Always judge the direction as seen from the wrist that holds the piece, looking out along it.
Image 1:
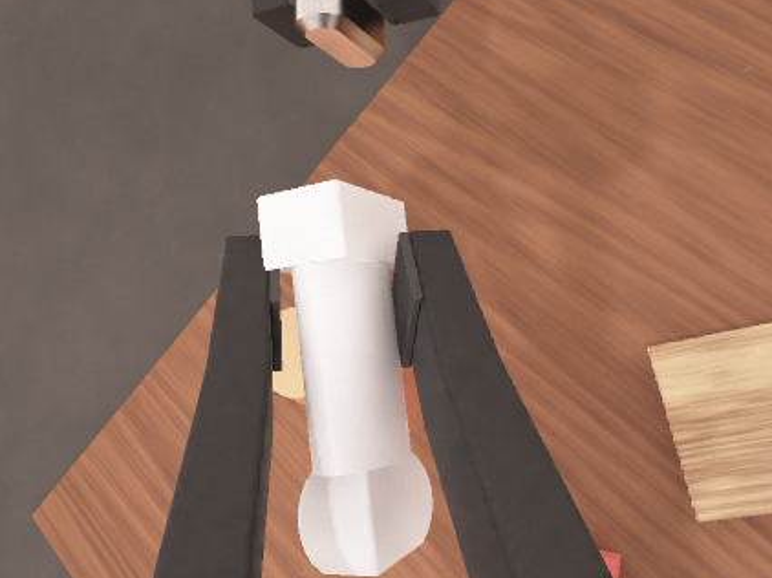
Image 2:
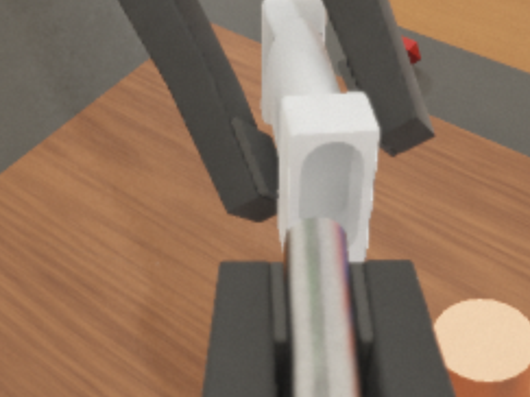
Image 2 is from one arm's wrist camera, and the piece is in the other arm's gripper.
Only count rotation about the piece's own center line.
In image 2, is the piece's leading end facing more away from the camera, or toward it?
toward
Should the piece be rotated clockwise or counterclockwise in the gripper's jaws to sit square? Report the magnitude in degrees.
clockwise, 31.1°
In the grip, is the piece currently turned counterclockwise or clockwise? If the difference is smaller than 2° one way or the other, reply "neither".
counterclockwise
